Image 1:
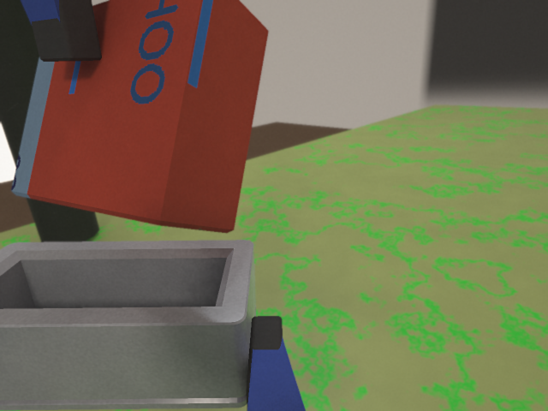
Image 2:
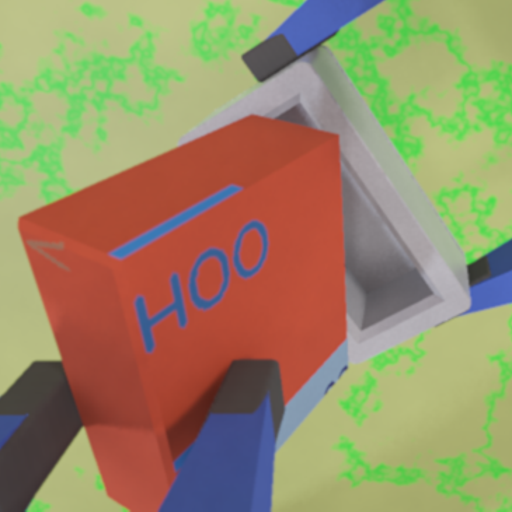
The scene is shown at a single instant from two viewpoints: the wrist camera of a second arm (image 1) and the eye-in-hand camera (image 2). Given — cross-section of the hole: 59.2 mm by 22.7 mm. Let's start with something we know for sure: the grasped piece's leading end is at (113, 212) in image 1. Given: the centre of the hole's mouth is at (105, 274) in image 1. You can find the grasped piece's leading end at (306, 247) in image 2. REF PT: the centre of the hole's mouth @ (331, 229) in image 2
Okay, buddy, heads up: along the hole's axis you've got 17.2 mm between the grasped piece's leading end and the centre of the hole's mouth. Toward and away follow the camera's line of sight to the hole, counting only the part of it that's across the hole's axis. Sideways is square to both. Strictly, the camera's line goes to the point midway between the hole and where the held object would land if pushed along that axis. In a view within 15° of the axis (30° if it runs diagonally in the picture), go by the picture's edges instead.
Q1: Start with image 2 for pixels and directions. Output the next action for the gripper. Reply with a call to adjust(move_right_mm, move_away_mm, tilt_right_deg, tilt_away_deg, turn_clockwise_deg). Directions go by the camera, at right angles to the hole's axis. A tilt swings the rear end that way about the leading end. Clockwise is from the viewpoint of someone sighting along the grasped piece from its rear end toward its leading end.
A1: adjust(4.0, 3.3, 23, -14, -34)

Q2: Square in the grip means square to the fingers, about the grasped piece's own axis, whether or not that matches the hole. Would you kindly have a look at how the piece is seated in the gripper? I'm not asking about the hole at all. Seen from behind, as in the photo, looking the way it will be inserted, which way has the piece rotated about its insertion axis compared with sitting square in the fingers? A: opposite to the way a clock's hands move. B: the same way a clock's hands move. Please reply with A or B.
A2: B

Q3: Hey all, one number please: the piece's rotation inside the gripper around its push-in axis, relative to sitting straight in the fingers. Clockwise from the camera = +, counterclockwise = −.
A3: 2.4°
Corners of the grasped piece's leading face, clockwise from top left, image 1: (16, 195), (86, 205), (227, 233), (159, 225)
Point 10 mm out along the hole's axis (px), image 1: (97, 239)
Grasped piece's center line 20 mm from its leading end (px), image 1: (129, 130)
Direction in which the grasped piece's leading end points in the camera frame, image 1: [-0.17, 0.98, -0.06]
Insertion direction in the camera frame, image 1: [0.01, 0.93, 0.37]
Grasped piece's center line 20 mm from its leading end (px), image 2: (240, 300)
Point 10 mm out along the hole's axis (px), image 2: (325, 249)
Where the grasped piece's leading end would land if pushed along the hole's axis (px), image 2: (320, 212)
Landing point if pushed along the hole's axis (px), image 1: (125, 274)
